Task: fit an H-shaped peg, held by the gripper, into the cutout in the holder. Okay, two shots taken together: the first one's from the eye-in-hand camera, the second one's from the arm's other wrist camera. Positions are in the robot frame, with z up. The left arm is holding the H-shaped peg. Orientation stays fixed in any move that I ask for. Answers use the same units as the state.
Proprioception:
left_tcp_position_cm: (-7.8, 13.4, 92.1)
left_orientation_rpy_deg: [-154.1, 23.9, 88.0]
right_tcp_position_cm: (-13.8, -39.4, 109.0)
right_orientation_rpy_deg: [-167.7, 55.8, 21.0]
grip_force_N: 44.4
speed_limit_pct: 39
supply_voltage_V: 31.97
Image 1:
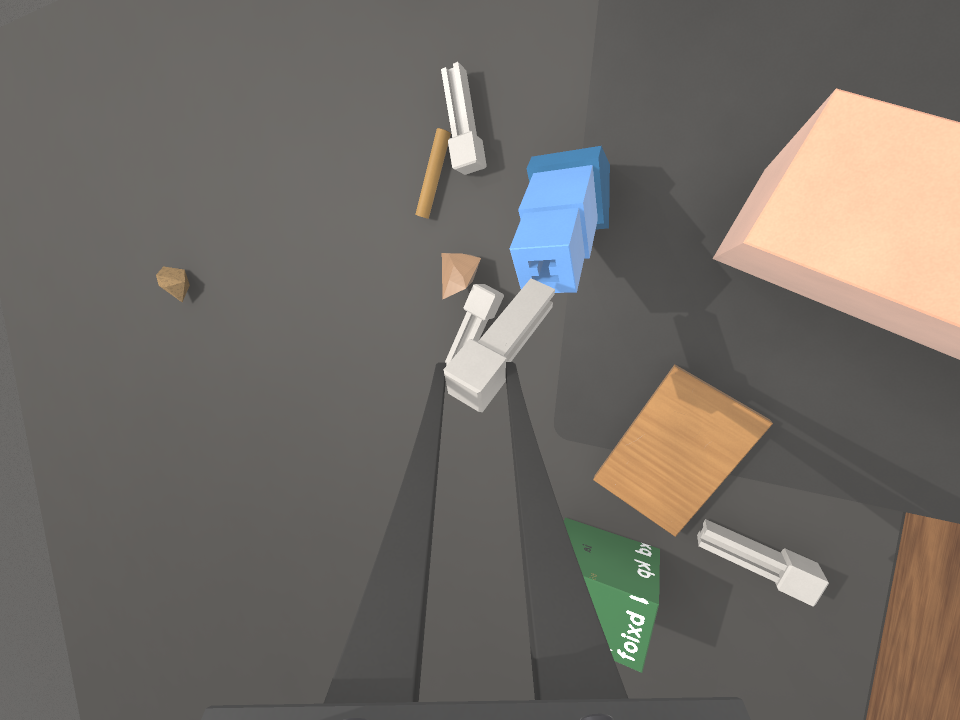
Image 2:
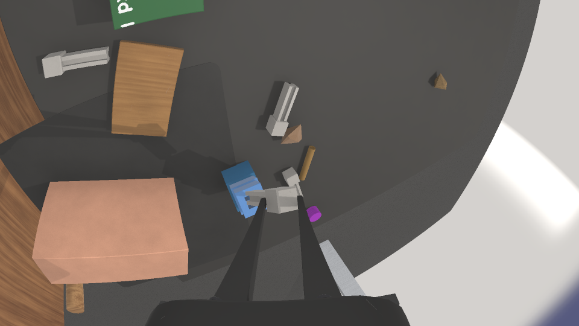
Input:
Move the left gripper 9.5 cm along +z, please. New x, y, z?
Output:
(-7.8, 13.4, 101.6)
